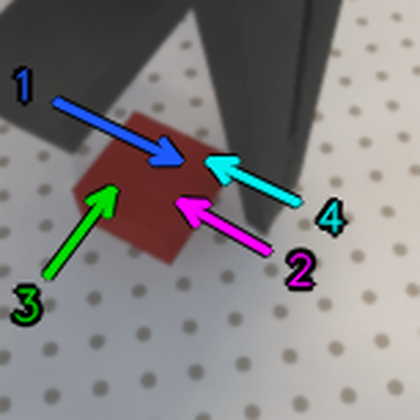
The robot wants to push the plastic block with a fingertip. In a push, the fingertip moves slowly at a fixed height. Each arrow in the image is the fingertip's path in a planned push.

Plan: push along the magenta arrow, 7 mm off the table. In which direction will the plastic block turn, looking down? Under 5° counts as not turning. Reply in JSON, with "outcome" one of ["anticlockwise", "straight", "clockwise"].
{"outcome": "straight"}
